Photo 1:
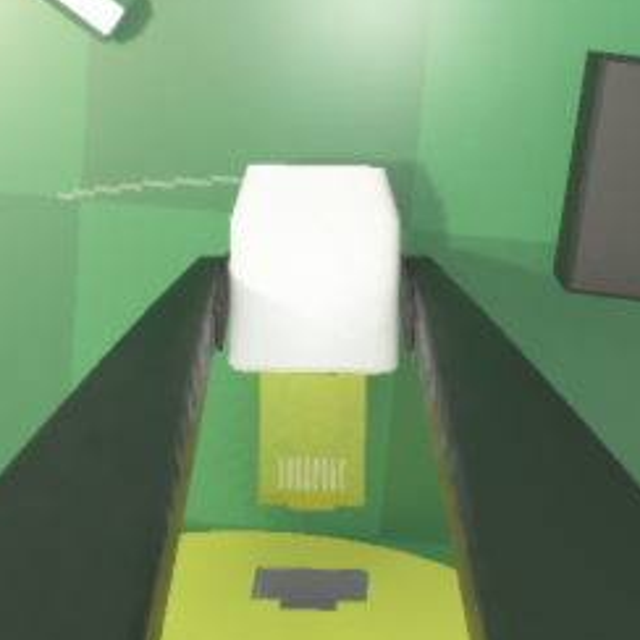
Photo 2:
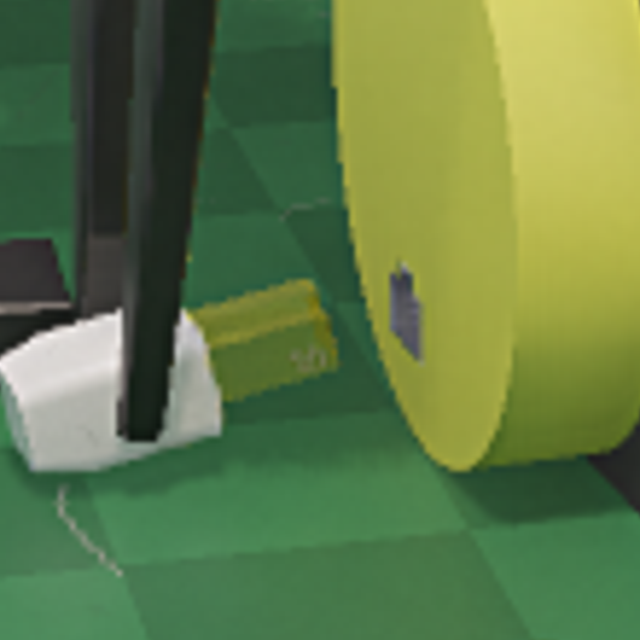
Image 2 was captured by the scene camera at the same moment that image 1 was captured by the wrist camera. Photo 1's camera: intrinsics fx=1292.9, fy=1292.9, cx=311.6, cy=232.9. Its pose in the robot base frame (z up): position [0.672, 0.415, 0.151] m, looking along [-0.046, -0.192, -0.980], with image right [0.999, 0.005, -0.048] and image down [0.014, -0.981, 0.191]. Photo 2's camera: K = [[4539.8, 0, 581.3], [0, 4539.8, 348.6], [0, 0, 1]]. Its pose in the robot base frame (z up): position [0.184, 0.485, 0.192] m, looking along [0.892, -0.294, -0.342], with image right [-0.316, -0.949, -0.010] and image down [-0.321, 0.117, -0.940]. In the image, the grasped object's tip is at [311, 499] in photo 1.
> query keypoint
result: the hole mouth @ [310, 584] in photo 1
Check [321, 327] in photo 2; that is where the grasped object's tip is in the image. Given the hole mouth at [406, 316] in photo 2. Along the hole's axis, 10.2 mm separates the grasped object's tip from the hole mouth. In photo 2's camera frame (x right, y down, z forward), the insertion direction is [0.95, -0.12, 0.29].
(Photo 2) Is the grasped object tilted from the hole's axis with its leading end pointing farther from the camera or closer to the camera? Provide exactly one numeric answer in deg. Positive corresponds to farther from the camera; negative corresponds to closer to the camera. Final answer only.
-4
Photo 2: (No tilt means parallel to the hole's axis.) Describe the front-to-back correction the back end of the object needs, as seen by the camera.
Leaning toward the camera
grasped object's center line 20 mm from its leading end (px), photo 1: [313, 321]
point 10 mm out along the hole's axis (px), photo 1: [311, 501]
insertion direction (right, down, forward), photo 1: [-0.01, 0.98, 0.19]
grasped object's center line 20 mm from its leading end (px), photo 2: [157, 375]
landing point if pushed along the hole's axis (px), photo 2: [406, 317]
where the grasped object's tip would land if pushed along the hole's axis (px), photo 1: [310, 584]
